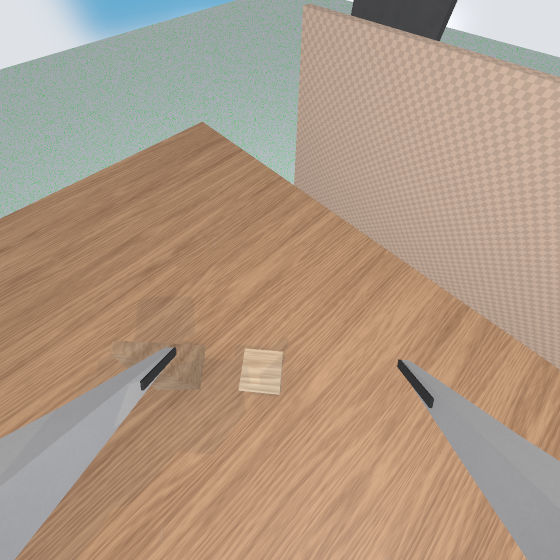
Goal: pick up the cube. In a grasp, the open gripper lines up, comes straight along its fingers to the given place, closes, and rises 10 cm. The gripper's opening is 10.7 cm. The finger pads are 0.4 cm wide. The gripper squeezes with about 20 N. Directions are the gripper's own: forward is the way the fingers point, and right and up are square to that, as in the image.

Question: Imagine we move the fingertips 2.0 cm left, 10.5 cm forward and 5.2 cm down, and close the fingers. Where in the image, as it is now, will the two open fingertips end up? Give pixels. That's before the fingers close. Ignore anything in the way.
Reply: (212, 341) and (319, 347)

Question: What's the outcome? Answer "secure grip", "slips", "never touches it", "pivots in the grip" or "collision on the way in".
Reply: secure grip

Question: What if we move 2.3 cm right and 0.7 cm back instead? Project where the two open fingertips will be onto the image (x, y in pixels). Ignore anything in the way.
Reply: (217, 361) and (457, 375)

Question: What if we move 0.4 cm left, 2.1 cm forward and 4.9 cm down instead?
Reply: (192, 403) and (363, 414)
